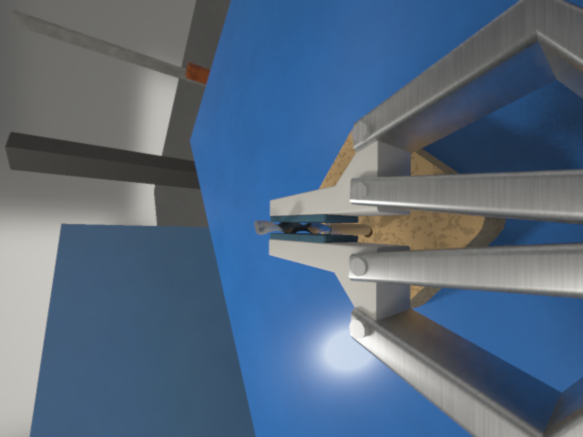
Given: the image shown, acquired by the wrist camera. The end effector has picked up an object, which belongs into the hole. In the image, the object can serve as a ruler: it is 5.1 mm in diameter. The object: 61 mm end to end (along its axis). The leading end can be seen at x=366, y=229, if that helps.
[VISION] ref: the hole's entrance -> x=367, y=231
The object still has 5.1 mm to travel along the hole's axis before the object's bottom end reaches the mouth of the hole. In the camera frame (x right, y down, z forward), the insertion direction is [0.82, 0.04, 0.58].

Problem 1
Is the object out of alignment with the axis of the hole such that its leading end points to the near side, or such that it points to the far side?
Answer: Far side
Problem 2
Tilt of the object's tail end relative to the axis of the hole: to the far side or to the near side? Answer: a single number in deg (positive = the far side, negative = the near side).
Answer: -3
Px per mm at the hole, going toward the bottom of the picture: 2.0
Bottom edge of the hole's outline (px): x=367, y=237
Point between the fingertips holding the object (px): x=286, y=227
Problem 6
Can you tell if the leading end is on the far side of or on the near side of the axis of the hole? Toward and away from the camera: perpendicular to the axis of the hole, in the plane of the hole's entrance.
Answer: Near side
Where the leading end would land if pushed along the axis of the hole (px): x=373, y=229
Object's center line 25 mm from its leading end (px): x=330, y=228
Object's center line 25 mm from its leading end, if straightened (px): x=328, y=228
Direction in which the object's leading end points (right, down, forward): [0.78, 0.04, 0.62]
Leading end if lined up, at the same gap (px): x=360, y=231
